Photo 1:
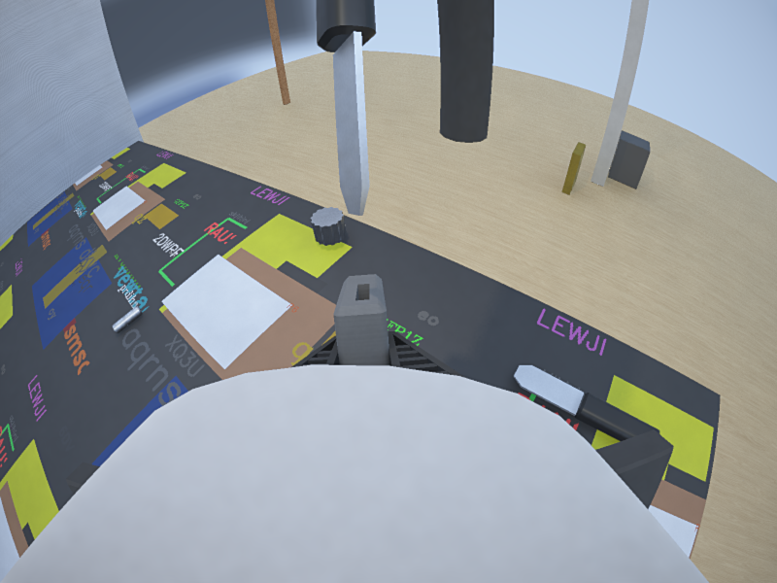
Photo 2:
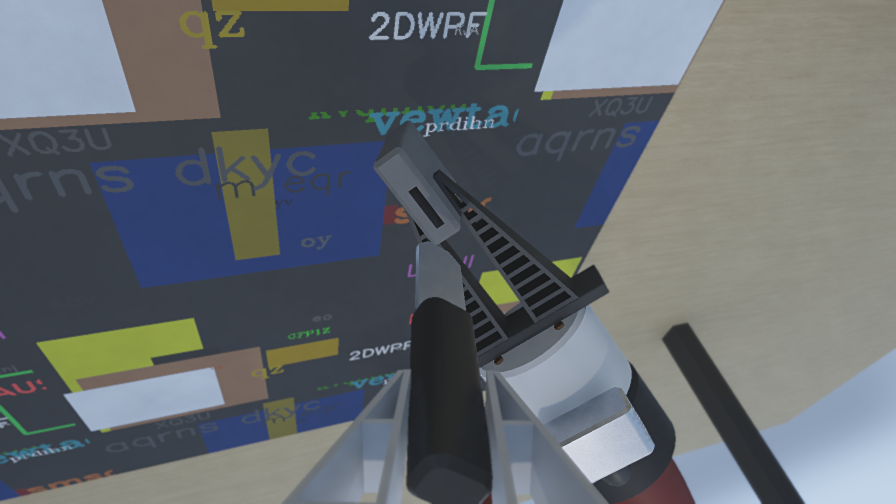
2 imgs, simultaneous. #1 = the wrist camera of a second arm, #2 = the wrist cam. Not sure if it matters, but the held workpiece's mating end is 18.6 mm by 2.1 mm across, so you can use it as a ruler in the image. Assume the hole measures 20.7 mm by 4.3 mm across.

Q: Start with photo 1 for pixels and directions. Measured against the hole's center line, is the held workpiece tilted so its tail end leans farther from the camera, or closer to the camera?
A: closer
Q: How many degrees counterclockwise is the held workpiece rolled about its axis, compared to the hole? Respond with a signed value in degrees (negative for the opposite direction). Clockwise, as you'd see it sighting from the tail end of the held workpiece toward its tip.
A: 22.3
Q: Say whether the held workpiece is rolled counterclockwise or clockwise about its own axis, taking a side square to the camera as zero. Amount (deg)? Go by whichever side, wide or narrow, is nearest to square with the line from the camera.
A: counterclockwise, 19.8°
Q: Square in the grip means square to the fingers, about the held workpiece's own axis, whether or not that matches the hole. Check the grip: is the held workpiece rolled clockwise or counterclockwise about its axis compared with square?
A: clockwise
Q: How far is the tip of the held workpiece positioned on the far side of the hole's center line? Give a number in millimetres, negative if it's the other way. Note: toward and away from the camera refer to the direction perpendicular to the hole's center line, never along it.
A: -9.5
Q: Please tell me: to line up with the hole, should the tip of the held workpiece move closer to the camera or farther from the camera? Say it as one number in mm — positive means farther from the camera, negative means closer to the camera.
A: 9.5
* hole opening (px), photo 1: (363, 291)
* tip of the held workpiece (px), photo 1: (355, 214)
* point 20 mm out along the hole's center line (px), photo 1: (358, 229)
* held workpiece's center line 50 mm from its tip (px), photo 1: (346, 46)
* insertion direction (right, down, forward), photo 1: [0.06, 0.97, 0.25]
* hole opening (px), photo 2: (426, 207)
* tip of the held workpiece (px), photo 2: (438, 247)
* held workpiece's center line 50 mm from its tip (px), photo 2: (441, 317)
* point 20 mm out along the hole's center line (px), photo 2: (424, 224)
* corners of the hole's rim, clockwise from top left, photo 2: (408, 191), (416, 186), (444, 223), (436, 228)
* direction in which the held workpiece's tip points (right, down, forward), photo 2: [-0.04, -0.45, 0.89]
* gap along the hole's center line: 25.1 mm
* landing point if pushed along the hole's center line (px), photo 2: (439, 224)
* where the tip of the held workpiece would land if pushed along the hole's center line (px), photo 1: (362, 299)
